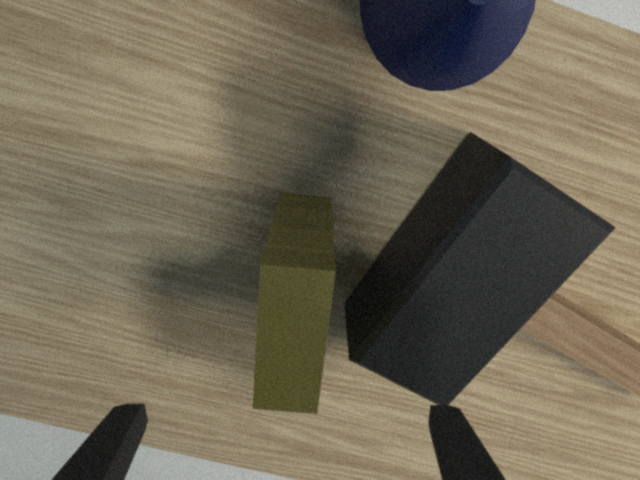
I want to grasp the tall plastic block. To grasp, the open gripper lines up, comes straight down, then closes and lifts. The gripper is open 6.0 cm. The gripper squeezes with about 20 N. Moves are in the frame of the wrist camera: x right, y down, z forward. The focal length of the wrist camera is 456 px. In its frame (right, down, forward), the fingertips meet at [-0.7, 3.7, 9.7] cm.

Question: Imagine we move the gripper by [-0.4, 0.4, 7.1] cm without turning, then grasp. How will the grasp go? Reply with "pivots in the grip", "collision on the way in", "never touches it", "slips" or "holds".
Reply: never touches it

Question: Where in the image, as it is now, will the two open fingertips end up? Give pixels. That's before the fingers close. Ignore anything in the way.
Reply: [208, 350] and [371, 351]

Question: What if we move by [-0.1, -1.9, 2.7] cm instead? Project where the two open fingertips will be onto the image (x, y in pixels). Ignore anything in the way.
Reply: [179, 303] and [401, 304]

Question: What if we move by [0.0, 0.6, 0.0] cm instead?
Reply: [146, 438] and [429, 440]

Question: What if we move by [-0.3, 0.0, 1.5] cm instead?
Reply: [159, 388] and [403, 389]
